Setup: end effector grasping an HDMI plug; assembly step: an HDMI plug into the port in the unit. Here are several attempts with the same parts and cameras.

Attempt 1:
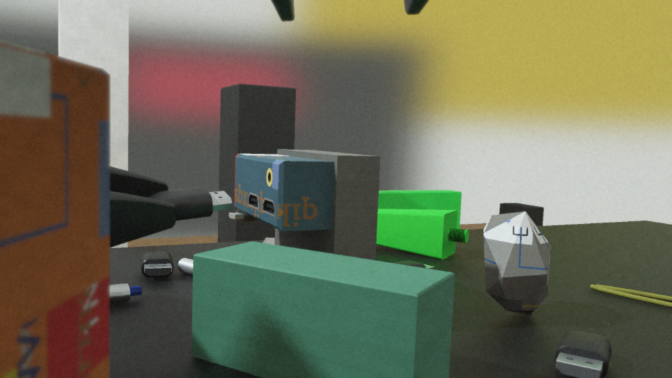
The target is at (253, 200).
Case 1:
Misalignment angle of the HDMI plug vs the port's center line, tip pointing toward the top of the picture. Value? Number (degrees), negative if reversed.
6

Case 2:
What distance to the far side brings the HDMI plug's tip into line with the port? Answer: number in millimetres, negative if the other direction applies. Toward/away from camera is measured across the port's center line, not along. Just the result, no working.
2

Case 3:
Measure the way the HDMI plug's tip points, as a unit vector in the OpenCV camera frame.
[0.88, -0.11, 0.46]

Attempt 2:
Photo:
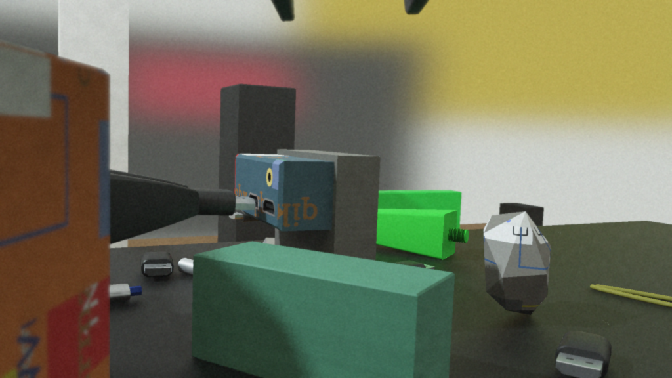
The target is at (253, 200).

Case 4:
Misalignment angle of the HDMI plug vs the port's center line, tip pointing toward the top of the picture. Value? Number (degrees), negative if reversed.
-2

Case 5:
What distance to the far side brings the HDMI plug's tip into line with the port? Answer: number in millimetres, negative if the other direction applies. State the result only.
10

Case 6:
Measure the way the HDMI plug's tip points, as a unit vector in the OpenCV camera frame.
[0.90, 0.04, 0.44]

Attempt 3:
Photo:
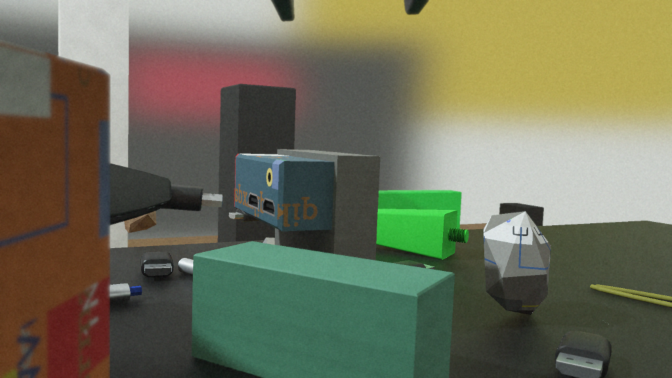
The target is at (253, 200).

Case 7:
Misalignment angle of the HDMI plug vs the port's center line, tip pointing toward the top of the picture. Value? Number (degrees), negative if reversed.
-5

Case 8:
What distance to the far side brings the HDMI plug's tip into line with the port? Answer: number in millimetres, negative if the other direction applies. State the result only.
-4

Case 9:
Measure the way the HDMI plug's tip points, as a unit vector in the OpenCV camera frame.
[0.97, 0.09, 0.21]

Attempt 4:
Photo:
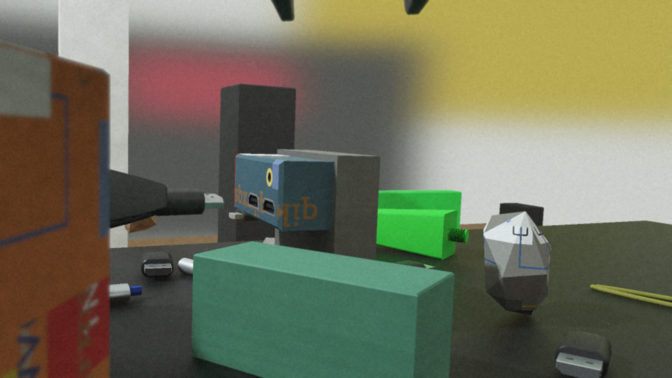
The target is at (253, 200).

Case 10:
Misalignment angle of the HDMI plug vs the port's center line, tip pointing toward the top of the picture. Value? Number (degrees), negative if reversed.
1

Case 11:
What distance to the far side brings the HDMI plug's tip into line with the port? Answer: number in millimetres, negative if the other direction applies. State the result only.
-5

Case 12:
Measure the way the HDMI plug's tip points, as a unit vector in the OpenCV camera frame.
[0.85, -0.01, 0.53]

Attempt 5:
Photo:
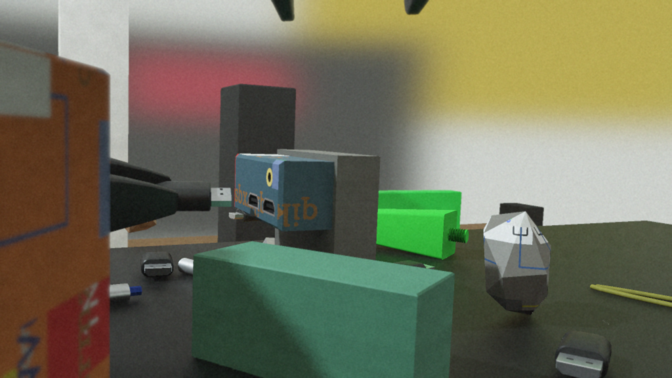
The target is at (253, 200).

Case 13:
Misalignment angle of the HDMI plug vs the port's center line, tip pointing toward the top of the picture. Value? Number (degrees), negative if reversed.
-1

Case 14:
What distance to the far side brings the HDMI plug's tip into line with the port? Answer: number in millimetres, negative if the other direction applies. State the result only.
0

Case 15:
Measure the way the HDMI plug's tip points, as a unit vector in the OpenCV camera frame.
[0.97, 0.01, 0.23]

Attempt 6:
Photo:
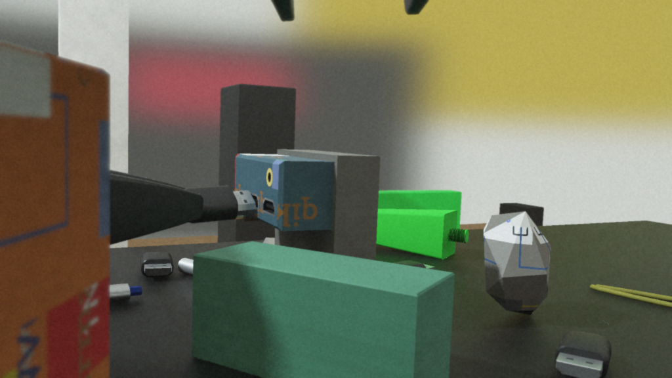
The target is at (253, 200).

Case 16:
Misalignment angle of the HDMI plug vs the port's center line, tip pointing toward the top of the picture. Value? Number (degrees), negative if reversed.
4

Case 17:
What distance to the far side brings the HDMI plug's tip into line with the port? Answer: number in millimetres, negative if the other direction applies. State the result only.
0

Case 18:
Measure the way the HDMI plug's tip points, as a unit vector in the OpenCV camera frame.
[0.88, -0.07, 0.47]

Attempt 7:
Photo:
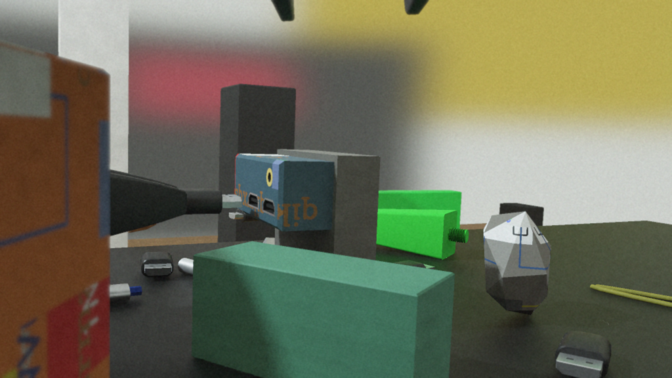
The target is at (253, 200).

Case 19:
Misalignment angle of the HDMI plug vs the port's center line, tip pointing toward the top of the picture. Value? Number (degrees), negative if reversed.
0

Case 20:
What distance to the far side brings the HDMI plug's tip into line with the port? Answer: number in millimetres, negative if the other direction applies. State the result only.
0

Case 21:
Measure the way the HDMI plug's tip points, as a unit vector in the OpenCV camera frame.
[0.90, 0.00, 0.43]
